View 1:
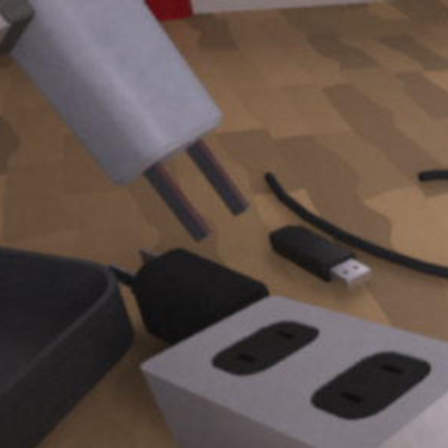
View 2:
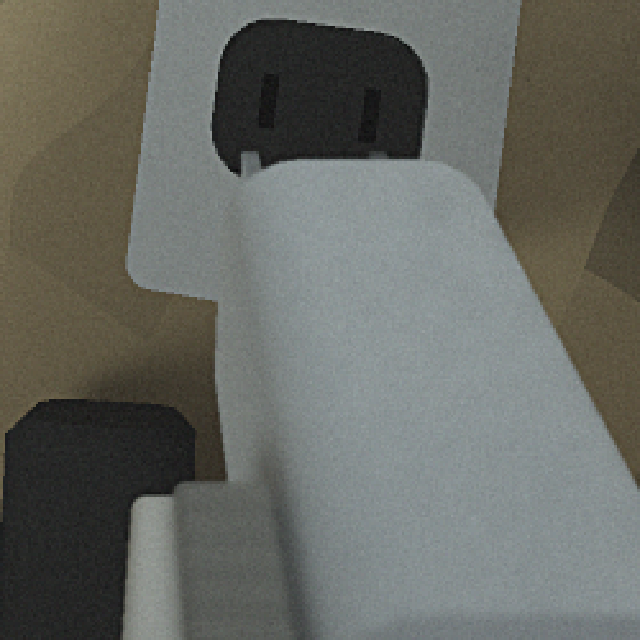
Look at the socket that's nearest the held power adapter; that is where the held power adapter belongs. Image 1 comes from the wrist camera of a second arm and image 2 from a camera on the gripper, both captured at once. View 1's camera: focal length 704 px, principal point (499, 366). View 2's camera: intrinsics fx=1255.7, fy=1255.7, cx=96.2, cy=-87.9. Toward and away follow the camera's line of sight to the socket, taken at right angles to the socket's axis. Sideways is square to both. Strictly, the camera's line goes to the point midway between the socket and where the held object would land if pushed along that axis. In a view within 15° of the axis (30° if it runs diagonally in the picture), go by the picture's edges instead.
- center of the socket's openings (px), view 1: (266, 346)
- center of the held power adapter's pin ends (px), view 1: (224, 225)
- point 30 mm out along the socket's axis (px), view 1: (227, 237)
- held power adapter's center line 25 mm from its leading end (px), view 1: (153, 130)
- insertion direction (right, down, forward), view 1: [0.13, 0.84, 0.52]
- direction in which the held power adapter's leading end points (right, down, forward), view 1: [0.49, 0.78, 0.40]
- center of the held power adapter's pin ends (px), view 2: (311, 177)
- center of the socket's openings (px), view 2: (318, 108)
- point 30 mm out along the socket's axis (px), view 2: (332, 149)
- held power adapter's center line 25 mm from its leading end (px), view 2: (360, 341)
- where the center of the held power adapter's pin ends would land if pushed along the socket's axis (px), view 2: (301, 128)
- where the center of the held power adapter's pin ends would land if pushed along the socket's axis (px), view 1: (265, 340)
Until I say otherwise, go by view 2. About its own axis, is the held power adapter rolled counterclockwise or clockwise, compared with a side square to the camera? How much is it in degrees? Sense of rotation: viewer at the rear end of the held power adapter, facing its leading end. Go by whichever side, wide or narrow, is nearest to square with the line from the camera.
clockwise, 18°
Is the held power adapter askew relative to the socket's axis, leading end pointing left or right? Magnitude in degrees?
left, 7°
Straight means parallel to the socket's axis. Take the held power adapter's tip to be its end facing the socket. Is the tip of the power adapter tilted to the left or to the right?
The tip is tilted to the left.
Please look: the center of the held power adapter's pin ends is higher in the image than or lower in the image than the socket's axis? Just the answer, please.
lower
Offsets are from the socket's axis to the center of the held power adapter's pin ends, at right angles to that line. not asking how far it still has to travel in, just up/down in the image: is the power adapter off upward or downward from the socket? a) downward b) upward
a
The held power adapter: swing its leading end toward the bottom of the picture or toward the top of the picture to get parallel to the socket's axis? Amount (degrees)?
down, 21°
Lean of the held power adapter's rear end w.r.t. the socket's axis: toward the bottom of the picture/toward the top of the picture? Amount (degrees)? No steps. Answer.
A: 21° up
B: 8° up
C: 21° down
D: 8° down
C
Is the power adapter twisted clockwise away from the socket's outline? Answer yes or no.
No
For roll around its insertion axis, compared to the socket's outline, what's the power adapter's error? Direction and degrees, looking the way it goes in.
Counterclockwise 6°
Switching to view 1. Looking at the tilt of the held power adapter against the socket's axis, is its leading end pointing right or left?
right
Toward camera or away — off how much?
3 mm away from the camera.
